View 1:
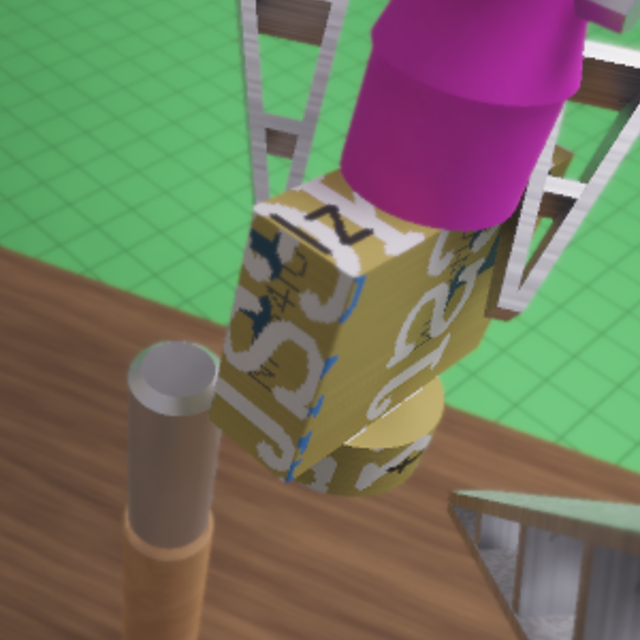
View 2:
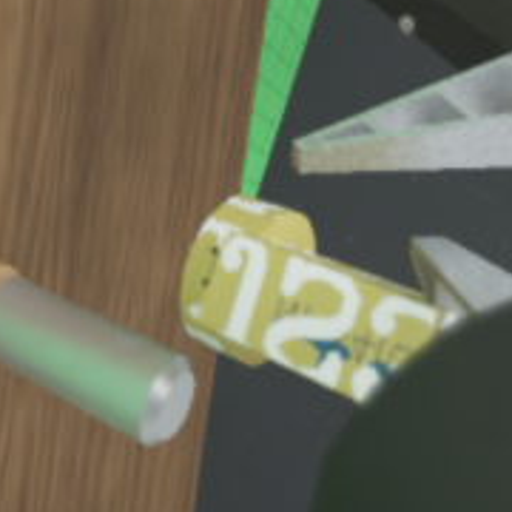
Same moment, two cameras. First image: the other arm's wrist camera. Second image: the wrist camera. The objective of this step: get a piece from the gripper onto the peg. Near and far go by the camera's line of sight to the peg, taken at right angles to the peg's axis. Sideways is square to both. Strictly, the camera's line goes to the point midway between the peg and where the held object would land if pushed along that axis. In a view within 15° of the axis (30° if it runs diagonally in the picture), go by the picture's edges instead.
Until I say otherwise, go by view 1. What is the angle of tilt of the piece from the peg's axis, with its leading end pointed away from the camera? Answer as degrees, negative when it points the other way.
-6

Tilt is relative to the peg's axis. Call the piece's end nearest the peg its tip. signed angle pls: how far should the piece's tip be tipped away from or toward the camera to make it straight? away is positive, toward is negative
+6°

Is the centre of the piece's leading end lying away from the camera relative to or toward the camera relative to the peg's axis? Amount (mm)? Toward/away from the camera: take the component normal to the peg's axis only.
Toward, 9.4 mm

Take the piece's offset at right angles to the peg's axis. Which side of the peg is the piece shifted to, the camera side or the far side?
The camera side, 9.4 mm.

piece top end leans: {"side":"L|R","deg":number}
{"side":"R","deg":3}
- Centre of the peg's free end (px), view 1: [178, 368]
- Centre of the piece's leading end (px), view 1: [333, 429]
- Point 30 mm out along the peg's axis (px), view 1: [189, 205]
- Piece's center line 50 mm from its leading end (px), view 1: [464, 80]
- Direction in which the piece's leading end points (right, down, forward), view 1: [-0.12, 0.68, 0.73]
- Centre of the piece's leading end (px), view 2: [225, 266]
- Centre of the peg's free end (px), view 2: [176, 405]
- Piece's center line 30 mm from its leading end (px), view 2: [399, 340]
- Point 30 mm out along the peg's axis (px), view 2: [346, 494]
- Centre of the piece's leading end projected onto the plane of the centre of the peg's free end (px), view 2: [206, 259]
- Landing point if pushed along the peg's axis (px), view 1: [329, 444]
